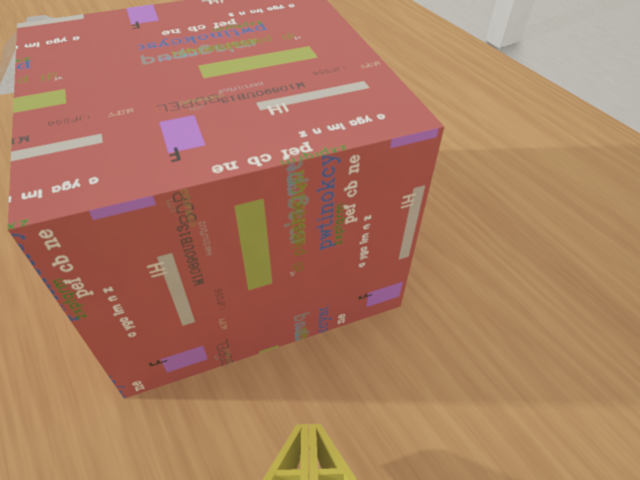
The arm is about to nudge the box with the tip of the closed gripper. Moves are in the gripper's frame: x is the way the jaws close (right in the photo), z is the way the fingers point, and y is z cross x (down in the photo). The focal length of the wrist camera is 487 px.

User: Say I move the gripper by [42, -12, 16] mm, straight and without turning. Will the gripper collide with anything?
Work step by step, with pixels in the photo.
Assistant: Path of the gripper's tip: [308, 437] to [454, 363]
Height above the table: 14 mm to 14 mm
Nothing is in the way.
Answer: No
